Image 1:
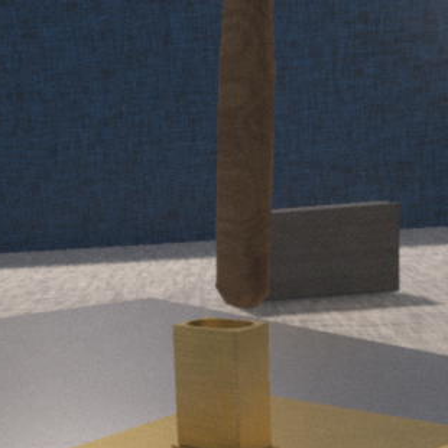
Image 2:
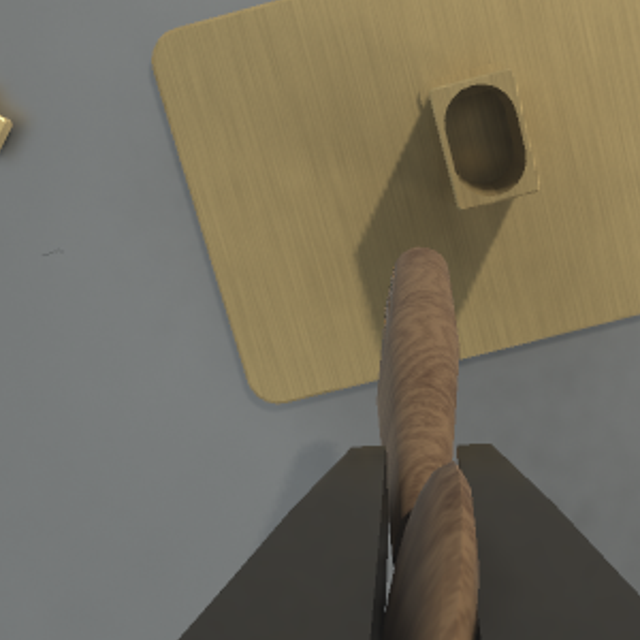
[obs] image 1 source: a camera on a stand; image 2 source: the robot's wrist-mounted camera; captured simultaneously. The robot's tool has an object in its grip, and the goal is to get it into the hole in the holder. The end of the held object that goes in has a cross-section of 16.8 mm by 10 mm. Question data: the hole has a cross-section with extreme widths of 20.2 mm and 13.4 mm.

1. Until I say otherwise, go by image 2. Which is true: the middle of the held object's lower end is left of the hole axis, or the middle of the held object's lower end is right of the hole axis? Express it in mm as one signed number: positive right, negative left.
-12.5
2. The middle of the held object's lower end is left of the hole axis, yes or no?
Yes
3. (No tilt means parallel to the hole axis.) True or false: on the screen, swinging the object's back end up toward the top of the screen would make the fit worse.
False
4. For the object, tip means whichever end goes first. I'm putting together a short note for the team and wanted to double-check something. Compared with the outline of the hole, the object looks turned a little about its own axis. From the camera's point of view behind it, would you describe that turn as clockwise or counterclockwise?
Clockwise
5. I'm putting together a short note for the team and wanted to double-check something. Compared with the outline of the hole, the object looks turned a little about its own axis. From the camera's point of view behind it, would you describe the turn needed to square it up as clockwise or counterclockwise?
Counterclockwise
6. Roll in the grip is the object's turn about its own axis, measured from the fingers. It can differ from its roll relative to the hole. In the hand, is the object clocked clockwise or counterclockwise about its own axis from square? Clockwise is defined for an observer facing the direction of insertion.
Clockwise
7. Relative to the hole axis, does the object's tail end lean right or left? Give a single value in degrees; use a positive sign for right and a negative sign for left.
0.8
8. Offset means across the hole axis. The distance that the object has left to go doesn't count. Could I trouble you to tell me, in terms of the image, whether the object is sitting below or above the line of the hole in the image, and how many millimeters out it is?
Below, 25.7 mm
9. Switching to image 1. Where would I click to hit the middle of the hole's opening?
(219, 323)
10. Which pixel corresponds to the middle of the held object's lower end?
(241, 304)
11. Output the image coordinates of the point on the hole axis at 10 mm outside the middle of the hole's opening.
(218, 289)
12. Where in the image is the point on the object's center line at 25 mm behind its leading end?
(243, 205)
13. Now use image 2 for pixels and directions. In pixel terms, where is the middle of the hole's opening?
(485, 140)
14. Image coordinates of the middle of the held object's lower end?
(416, 288)
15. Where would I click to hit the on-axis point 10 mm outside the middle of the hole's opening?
(488, 142)
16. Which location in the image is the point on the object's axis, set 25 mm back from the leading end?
(417, 321)
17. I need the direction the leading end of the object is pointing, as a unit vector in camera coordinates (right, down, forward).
[-0.01, -0.32, 0.95]
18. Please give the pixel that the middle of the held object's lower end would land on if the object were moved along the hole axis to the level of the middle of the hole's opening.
(417, 280)
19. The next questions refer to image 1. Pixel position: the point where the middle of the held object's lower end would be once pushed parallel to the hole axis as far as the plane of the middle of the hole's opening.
(242, 341)
